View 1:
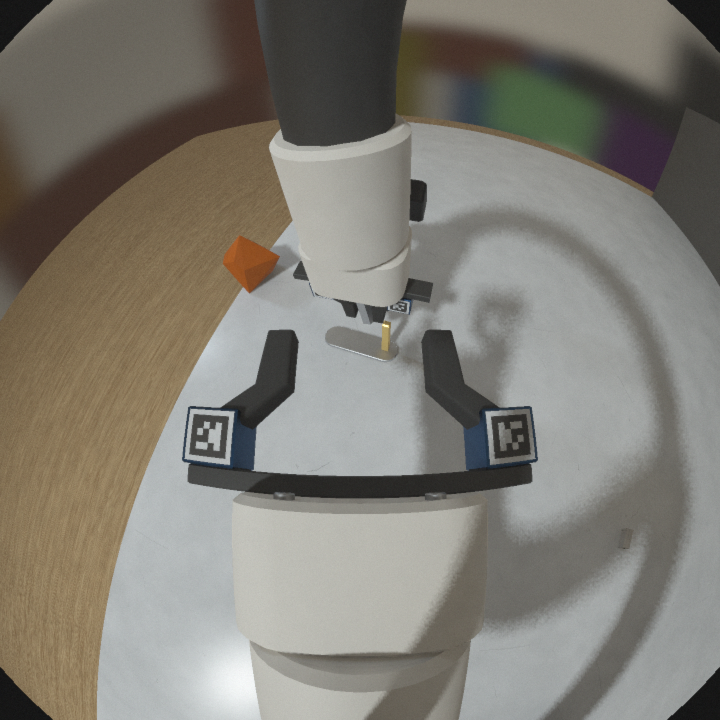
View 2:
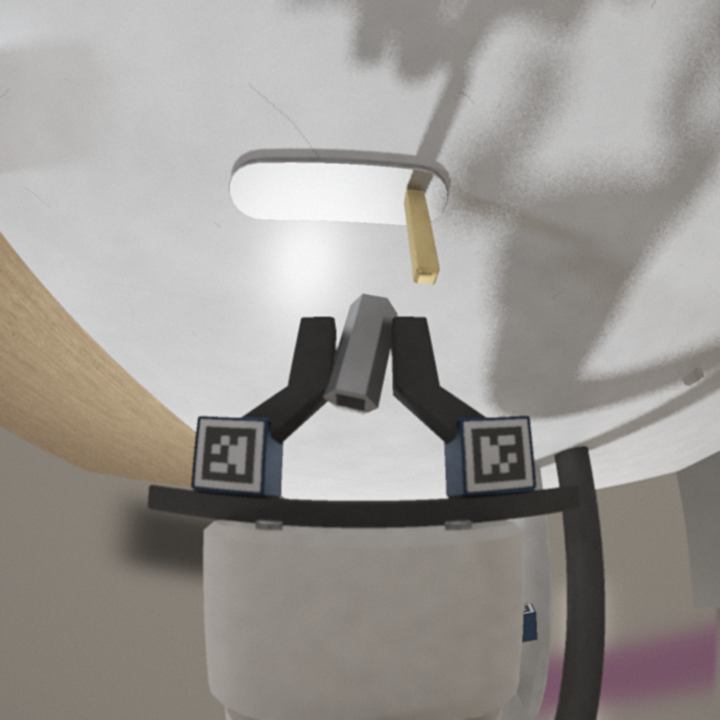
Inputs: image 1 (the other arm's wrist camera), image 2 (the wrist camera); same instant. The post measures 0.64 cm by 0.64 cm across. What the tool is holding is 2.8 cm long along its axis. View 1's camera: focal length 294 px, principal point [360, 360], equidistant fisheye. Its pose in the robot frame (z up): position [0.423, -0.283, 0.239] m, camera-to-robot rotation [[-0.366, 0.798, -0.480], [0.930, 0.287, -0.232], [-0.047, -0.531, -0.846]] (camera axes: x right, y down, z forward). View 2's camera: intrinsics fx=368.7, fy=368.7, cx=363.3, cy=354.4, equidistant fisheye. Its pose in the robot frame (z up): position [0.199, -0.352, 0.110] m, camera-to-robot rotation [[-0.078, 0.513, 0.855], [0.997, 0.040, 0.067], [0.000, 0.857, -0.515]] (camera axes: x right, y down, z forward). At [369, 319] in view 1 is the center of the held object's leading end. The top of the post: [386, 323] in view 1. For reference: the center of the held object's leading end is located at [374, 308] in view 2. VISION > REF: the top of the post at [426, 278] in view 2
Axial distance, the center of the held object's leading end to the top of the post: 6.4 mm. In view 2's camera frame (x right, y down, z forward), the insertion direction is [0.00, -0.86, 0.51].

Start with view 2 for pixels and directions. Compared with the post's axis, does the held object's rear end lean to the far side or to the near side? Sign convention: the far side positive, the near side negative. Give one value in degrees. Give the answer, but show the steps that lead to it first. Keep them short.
Leading end at [374, 308]
20 mm back along its center line: [357, 372]
If it were straight, that would be at [375, 375]
The difference has a component of 1.9 px to the near side
At about 2.04 px/mm, that's 1.9 / 2.04 = 0.9 mm
Its rear end leans asin(0.9 / 20) = 3° that way, so its leading end points to the far side
=> -3
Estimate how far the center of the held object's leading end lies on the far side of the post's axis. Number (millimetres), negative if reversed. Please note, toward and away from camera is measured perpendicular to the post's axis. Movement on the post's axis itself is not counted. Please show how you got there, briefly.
View 2: leading end at [374, 308], post at [426, 278]
View 1: leading end at [369, 319], post at [386, 323]
Let g be the gap along the axis, d the offset away from view 2's camera, and s the offset to the right in view 2
s ≈ -14.7 mm
In view 2 it looks 5.9 mm out along the axis: 0.74 g + 0.67 d + 0.07 s = 5.9
In view 1 it looks 2.5 mm out along the axis: 0.63 g - 0.77 d - 0.06 s = 2.5
Solving: g = 6.5 mm, d = 3.2 mm
=> 3.2
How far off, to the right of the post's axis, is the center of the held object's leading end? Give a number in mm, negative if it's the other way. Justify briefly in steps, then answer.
Leading end at [374, 308], post at [426, 278]
Gap along the axis ≈ 6.4 mm
Pushed straight on, it lands at [373, 290]
Its miss has a component of 54.0 px left
Scale that way ≈ 3.68 px/mm
Offset = 54.0 / 3.68 = 14.7 mm
=> -14.7
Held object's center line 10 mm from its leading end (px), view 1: [366, 311]
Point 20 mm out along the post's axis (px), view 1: [387, 307]
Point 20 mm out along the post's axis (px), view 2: [435, 340]
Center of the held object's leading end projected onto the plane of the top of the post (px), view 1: [369, 324]
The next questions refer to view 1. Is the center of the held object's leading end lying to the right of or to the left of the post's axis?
Left
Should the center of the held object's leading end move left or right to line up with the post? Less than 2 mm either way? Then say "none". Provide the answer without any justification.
Right
